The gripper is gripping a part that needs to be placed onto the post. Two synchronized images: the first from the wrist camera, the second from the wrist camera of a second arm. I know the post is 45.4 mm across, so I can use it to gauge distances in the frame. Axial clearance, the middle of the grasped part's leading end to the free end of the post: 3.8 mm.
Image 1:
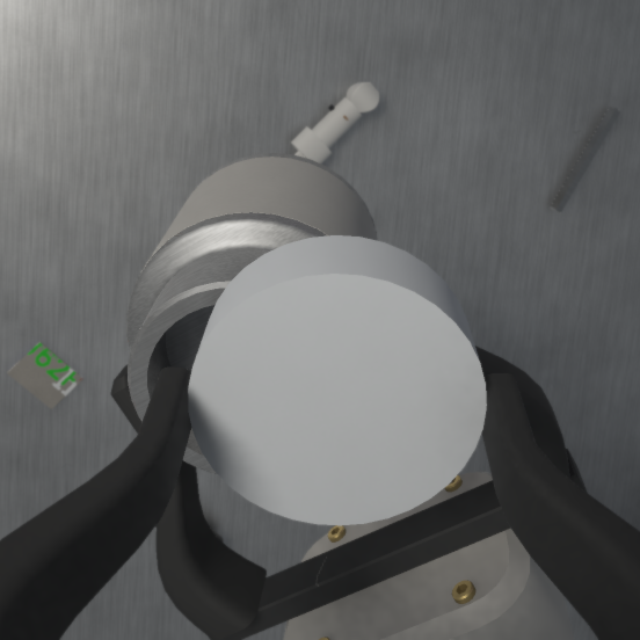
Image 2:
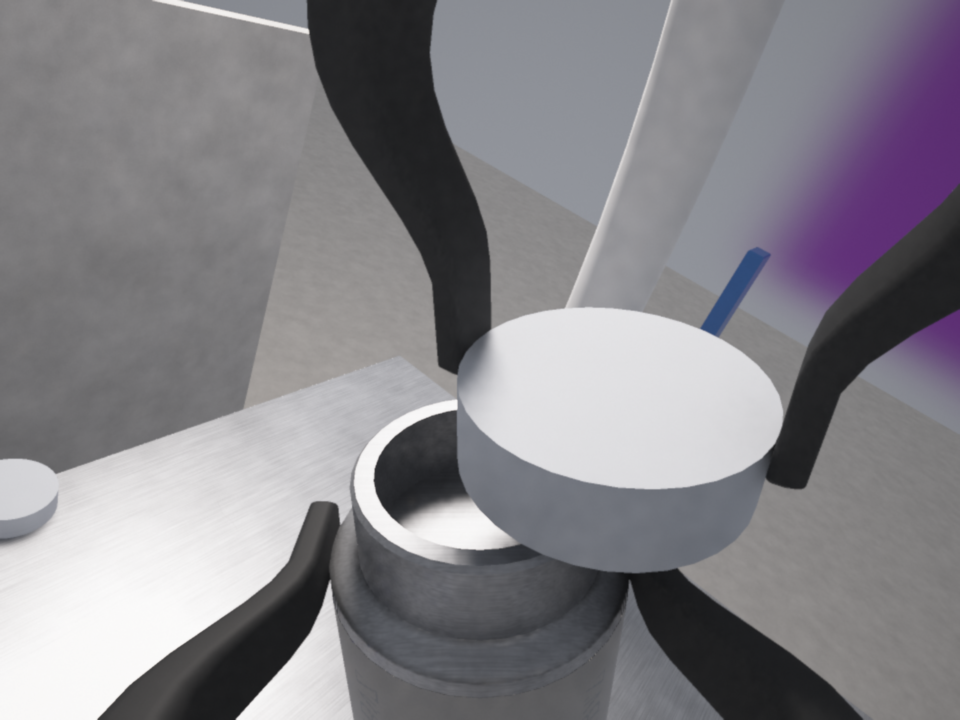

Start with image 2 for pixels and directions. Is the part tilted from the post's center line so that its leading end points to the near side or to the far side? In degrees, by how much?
0.6° to the far side
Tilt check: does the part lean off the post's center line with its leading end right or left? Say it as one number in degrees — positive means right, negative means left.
-0.8
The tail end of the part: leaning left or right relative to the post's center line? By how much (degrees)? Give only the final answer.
0.8° right
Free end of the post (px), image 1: (241, 387)
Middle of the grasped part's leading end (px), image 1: (338, 358)
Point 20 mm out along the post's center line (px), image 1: (224, 453)
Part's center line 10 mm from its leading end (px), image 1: (337, 388)
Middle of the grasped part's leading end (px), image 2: (603, 457)
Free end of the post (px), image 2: (480, 468)
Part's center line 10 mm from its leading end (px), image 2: (610, 409)
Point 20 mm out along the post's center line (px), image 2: (480, 372)
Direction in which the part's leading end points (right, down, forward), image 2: [-0.01, 0.85, 0.53]
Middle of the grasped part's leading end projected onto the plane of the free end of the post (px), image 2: (601, 474)
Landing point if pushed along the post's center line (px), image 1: (338, 347)
